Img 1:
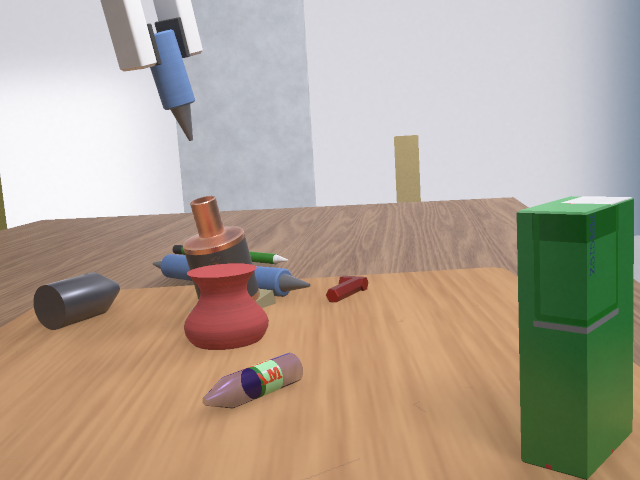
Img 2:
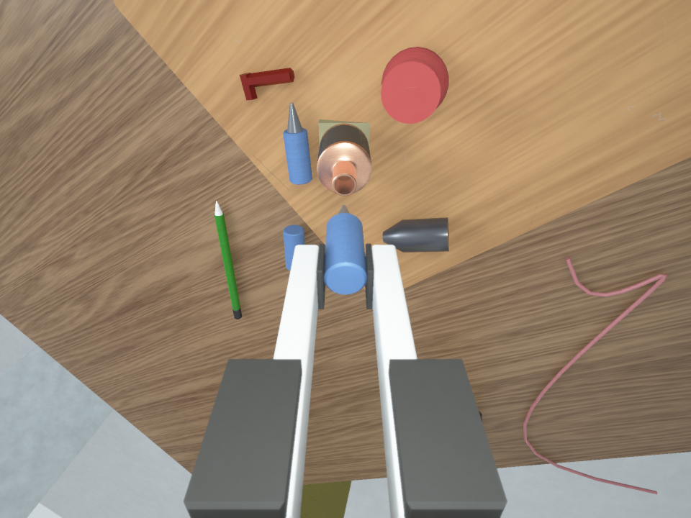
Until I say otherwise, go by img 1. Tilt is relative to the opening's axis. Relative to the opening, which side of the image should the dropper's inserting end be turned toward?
Left
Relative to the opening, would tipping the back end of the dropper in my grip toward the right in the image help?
Yes
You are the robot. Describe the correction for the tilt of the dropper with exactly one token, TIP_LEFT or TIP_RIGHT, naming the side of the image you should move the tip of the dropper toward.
TIP_LEFT
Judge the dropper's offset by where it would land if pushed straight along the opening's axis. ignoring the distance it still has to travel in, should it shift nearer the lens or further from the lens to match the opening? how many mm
further from the lens, 2.8 mm
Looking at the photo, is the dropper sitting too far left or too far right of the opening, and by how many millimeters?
Too far right, 2.7 mm
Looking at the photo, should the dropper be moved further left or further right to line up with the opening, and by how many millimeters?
Further left, 2.7 mm
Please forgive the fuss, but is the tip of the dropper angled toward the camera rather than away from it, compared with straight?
Yes
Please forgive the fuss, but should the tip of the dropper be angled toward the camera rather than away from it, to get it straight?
No
